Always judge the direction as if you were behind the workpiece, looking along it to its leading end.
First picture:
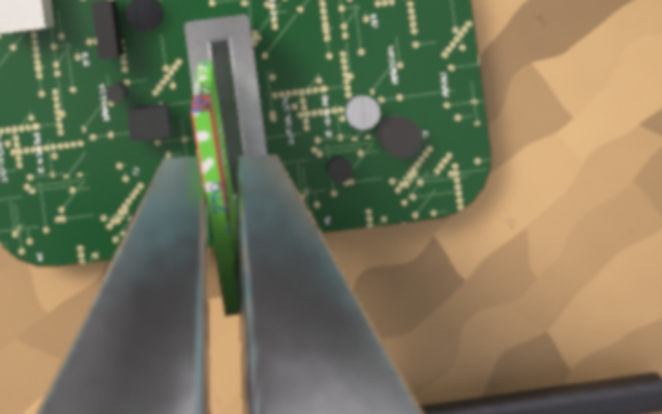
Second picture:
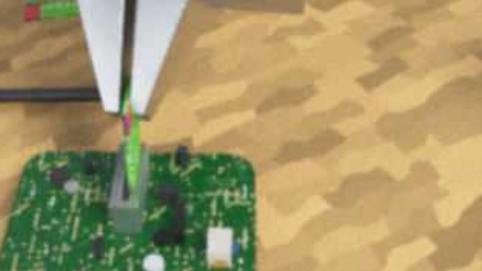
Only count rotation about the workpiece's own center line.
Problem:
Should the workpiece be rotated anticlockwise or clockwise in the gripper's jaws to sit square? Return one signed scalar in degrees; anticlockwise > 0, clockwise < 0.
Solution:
-7
